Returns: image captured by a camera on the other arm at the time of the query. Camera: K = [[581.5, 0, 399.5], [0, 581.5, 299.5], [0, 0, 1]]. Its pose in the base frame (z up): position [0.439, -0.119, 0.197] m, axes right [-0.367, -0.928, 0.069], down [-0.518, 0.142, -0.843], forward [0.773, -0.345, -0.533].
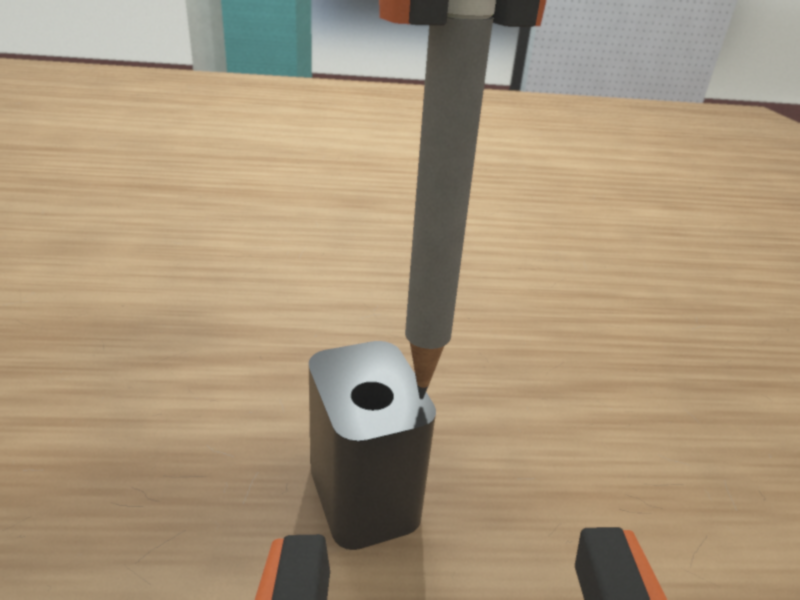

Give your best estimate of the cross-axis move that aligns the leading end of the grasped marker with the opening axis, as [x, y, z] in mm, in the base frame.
[8.7, 15.0, 0.0]
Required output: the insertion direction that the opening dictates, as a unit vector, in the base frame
[0.00, 0.00, -1.00]
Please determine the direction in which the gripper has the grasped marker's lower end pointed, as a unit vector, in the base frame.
[0.00, -0.01, -1.00]
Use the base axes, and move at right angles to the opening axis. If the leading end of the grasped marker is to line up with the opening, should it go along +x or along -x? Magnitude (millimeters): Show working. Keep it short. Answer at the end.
Move right ≈ -17.3 mm, along [-0.42, -0.91, 0.00]
Move to the far side ≈ 1.6 mm, along [0.91, -0.42, 0.00]
x: -17.3 × -0.42 + 1.6 × 0.91 = 8.7 mm
Answer: 8.7 mm +x
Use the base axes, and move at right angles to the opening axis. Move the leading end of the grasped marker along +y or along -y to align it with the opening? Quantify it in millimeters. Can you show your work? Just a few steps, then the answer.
Move right ≈ -17.3 mm, along [-0.42, -0.91, 0.00]
Move to the far side ≈ 1.6 mm, along [0.91, -0.42, 0.00]
y: -17.3 × -0.91 + 1.6 × -0.42 = 15.1 mm
Answer: 15.1 mm +y
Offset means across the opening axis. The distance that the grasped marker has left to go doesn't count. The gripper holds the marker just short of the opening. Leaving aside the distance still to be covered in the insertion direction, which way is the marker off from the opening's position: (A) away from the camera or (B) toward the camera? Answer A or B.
B
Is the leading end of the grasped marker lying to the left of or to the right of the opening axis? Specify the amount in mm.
17.3 mm right
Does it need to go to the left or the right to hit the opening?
left
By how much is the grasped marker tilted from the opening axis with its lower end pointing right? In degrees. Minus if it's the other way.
1
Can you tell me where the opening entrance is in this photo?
[372, 395]
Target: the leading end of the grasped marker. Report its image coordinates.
[421, 398]
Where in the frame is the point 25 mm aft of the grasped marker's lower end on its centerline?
[427, 340]
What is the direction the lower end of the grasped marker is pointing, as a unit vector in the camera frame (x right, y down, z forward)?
[-0.06, 0.84, 0.54]
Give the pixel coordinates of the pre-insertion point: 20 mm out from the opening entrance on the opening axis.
[374, 350]
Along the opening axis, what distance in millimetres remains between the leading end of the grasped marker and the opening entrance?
2.3 mm
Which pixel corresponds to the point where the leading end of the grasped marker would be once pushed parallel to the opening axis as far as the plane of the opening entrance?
[420, 403]
